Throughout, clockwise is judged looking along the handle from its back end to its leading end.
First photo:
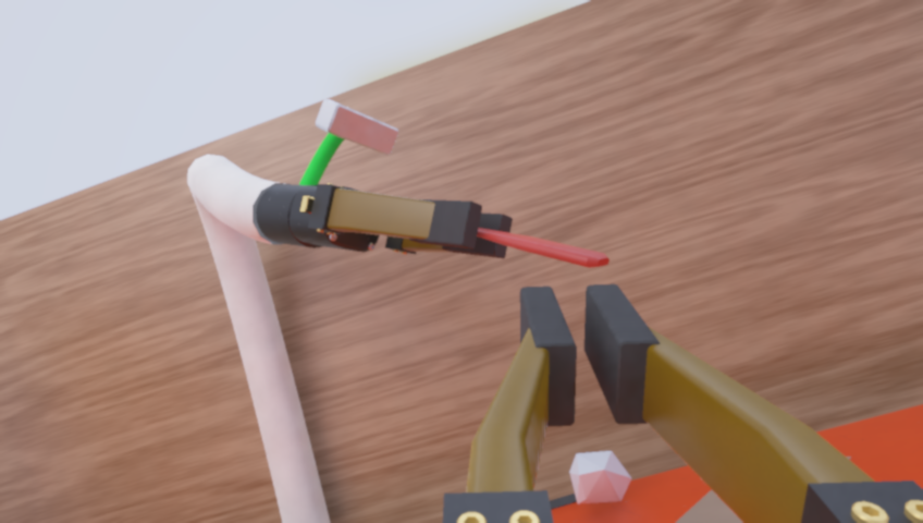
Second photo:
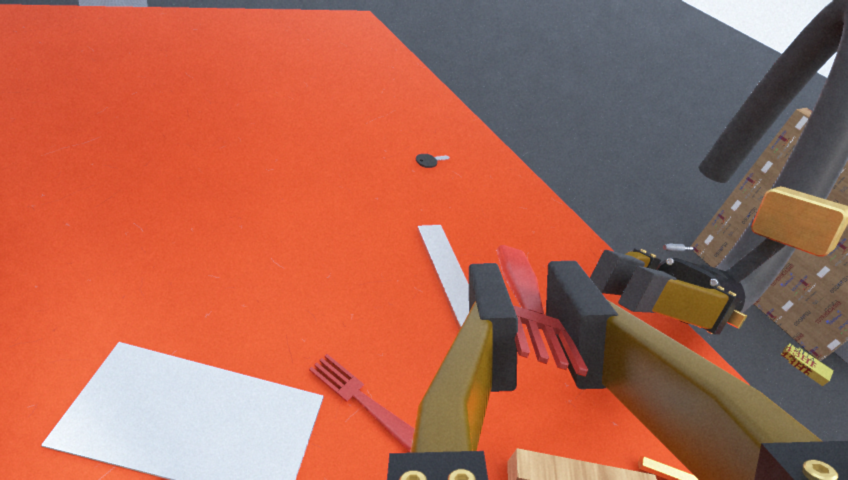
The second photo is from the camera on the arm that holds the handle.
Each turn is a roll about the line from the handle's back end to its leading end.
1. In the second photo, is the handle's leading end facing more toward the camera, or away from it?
away
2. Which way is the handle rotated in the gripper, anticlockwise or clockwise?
clockwise
